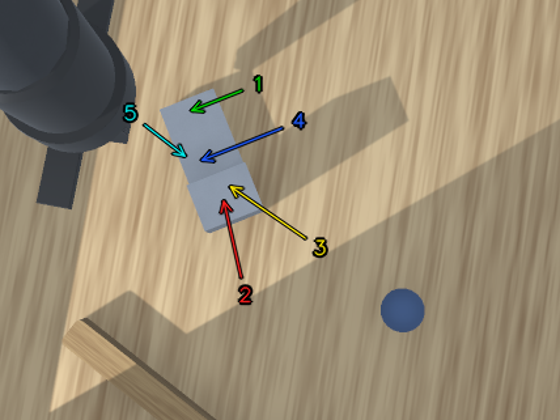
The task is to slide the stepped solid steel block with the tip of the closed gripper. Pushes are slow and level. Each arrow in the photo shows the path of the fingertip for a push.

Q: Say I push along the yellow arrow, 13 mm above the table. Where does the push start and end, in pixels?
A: From (305, 238) to (230, 186)

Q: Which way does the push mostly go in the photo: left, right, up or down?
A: left

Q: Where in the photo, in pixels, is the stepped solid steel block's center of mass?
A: (218, 178)

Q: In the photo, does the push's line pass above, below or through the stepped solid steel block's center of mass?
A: Through it

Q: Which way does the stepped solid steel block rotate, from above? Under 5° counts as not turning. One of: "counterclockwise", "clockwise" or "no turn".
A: no turn
